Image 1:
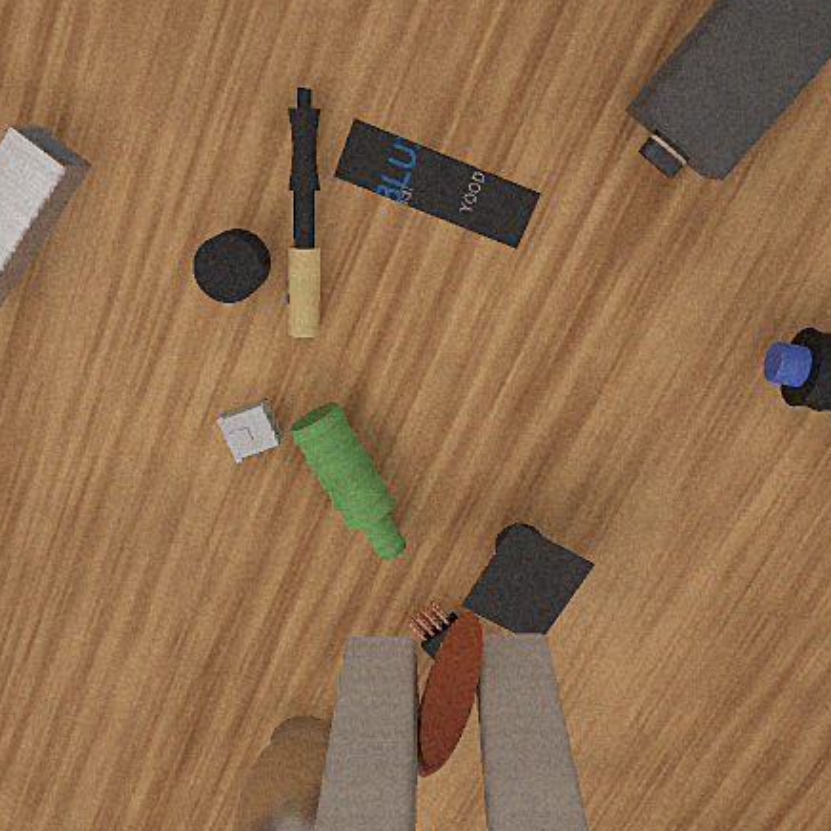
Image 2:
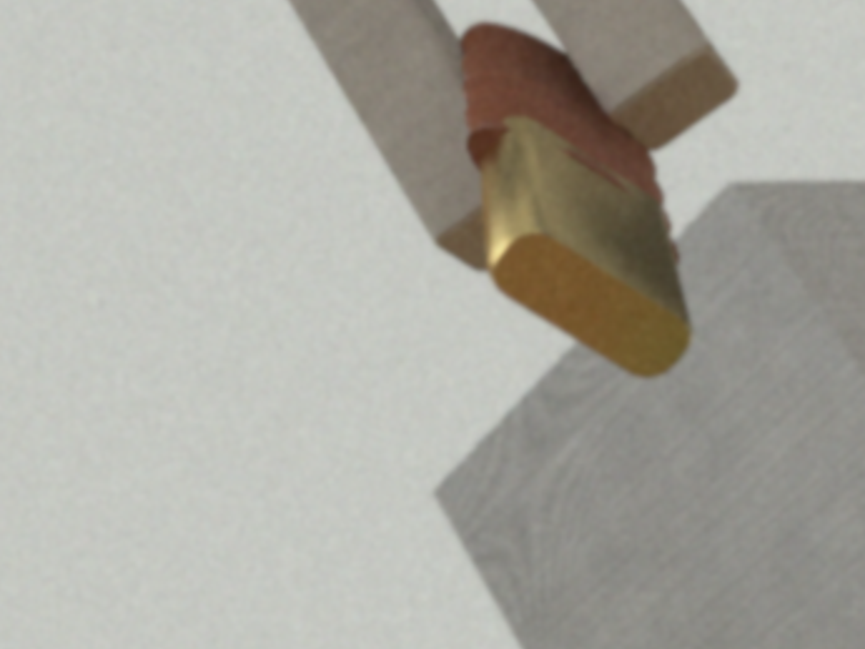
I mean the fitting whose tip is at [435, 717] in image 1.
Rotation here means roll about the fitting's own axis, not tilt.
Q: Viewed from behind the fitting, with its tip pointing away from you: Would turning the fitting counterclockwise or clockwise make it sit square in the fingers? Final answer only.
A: Counterclockwise
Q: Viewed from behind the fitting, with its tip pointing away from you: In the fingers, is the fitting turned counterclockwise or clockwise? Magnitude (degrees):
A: 18° clockwise
